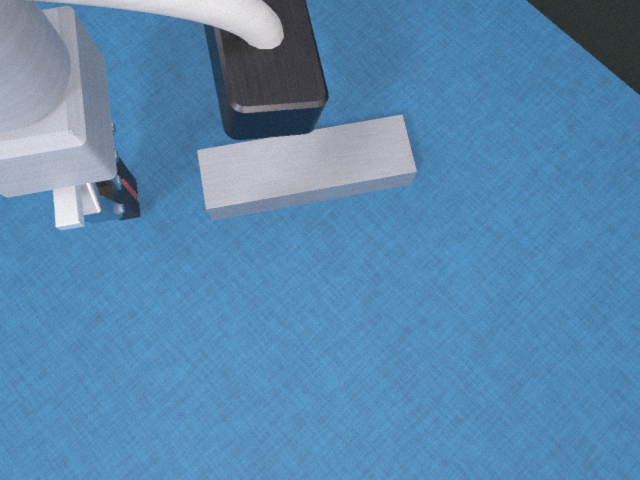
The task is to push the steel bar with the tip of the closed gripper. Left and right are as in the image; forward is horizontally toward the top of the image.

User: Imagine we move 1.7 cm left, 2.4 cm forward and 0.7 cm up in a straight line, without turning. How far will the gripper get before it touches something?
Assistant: All the way
